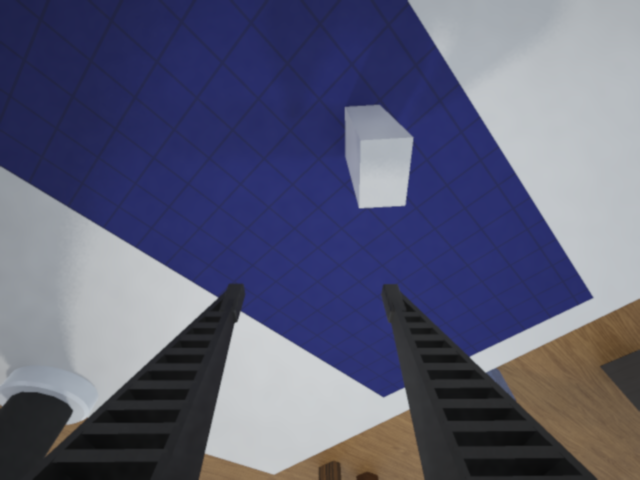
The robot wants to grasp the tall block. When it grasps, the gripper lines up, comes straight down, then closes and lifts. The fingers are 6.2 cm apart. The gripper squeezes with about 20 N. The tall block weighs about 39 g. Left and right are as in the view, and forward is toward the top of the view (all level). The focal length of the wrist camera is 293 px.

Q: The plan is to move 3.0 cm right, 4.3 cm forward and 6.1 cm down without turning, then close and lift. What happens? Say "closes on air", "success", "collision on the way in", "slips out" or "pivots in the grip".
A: success
